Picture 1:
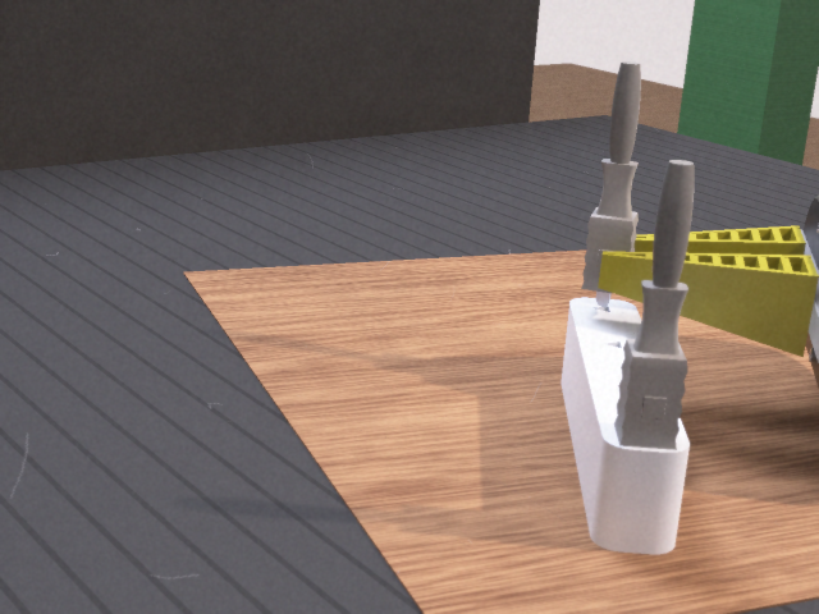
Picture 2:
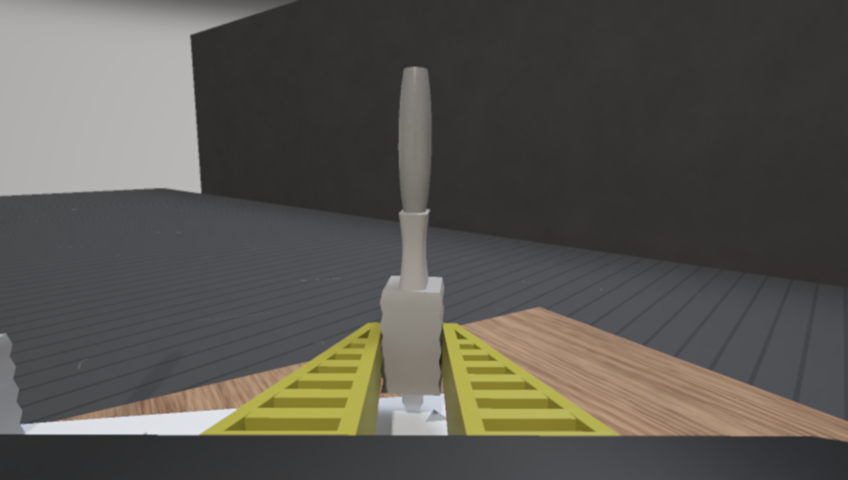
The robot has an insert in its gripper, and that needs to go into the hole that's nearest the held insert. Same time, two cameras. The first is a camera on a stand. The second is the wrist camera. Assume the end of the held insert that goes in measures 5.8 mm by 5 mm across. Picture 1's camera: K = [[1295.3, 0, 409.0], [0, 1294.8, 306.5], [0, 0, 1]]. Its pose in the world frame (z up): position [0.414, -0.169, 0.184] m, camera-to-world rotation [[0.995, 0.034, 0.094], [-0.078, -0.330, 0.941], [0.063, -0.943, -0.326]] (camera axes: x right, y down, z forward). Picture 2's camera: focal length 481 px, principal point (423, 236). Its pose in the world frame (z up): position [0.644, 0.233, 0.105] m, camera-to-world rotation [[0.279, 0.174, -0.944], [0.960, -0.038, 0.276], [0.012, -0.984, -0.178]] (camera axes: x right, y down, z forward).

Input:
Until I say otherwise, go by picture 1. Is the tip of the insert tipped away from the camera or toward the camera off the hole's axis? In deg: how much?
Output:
0°
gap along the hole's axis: 3.0 mm
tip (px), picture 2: (413, 406)
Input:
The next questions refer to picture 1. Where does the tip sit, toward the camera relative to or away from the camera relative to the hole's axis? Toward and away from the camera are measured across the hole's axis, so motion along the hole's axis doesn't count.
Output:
toward
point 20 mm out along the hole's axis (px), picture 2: (437, 347)
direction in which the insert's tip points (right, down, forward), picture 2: [-0.01, 0.99, 0.17]
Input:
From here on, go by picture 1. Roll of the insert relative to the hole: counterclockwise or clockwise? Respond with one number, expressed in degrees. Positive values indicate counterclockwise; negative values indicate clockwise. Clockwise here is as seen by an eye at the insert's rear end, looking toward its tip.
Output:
-14
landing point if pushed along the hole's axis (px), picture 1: (603, 314)
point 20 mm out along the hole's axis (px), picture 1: (610, 256)
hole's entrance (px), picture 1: (603, 308)
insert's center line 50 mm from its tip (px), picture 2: (414, 223)
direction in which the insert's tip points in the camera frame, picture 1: [-0.05, 0.94, 0.33]
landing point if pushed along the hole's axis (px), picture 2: (413, 417)
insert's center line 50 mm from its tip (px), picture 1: (618, 170)
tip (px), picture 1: (604, 306)
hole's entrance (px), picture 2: (436, 416)
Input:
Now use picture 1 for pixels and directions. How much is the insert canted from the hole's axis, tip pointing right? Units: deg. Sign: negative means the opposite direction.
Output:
+1
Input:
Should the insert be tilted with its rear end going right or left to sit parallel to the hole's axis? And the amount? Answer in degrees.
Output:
right, 1°
